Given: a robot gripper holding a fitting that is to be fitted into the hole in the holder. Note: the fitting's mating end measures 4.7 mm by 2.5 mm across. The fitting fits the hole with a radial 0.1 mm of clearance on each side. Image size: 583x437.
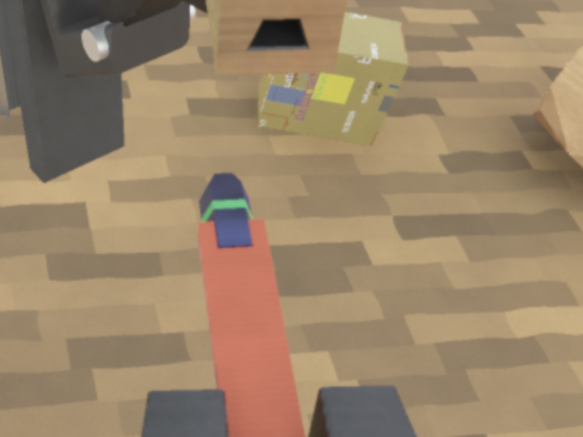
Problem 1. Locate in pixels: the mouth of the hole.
(279,34)
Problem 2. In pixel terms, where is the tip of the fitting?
(222,178)
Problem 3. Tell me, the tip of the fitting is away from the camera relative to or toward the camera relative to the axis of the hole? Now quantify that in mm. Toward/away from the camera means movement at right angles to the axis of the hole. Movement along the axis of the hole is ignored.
10 mm away
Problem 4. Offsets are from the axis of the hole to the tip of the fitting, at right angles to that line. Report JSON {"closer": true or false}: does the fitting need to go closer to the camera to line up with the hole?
{"closer": true}
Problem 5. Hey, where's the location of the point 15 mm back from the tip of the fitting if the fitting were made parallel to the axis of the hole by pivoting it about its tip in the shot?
(238,305)
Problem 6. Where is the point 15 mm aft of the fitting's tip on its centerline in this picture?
(244,314)
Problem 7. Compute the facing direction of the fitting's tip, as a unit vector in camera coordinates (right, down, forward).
[-0.07, -0.79, 0.61]
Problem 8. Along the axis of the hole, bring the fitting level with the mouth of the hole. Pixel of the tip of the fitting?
(217,133)
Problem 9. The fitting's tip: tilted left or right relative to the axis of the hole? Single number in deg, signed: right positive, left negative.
-1
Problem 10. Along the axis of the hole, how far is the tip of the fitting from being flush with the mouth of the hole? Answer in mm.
6 mm
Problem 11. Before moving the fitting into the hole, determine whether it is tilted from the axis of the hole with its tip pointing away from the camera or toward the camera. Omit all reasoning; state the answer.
Toward
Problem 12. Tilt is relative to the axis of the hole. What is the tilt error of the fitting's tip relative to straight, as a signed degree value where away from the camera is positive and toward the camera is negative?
-5°
